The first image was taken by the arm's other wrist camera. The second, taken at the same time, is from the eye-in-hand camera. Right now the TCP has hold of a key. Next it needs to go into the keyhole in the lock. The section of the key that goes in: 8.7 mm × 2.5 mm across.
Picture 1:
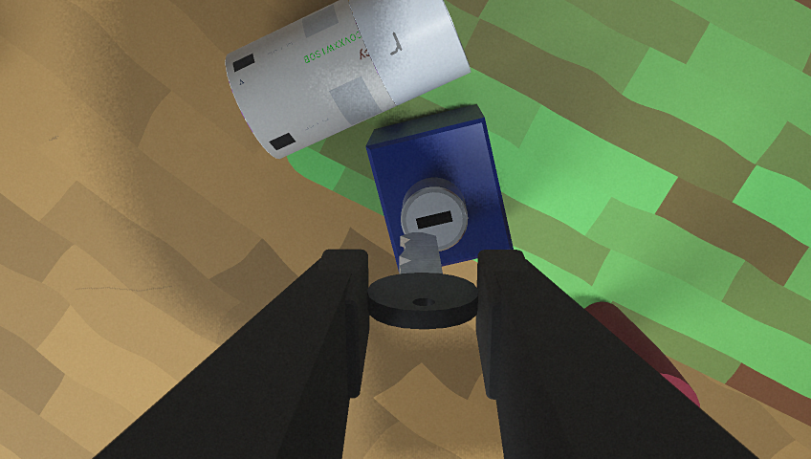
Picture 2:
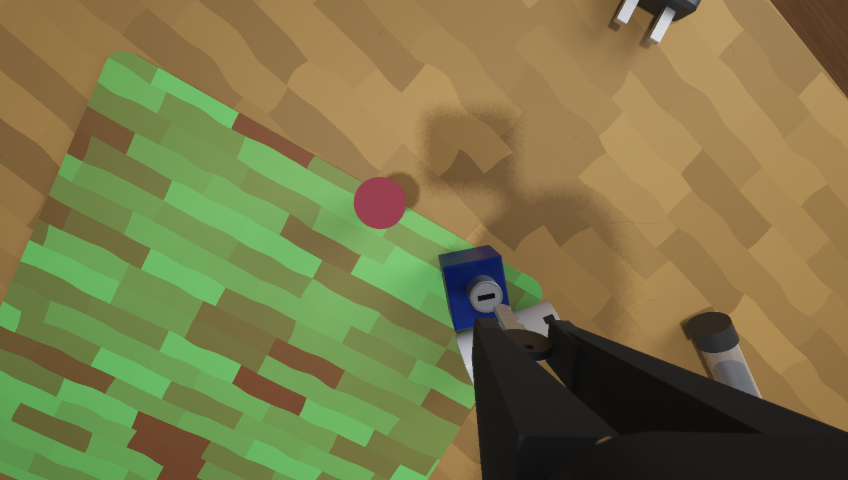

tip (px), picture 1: (417, 237)
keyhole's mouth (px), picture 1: (434, 219)
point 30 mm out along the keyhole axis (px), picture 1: (435, 255)
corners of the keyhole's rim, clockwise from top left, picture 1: (415, 218), (450, 210), (452, 221), (418, 229)
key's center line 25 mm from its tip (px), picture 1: (420, 270)
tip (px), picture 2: (501, 306)
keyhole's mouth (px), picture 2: (486, 297)
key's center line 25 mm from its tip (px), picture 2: (513, 326)
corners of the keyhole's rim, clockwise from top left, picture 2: (477, 296), (494, 292), (495, 298), (478, 301)
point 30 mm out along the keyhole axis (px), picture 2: (499, 317)
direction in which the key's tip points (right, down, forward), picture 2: [-0.01, -0.17, 0.98]
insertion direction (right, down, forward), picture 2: [-0.05, -0.17, 0.98]
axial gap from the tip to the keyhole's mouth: 15.2 mm
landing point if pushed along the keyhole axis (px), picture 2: (494, 296)
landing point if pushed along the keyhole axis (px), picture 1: (418, 220)
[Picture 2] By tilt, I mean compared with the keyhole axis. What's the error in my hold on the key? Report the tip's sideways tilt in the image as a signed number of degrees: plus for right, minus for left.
2°
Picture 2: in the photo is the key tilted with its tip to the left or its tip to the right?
right
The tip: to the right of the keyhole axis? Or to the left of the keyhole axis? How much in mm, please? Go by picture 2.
4.2 mm right
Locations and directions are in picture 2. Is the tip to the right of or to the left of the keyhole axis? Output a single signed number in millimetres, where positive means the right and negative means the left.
4.2
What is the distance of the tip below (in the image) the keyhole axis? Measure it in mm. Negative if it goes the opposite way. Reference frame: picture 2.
-0.1
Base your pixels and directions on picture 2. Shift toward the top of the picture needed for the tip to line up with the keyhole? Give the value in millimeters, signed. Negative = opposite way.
-0.1
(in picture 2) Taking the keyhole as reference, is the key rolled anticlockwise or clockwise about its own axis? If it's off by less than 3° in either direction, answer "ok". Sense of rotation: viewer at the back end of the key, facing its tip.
clockwise
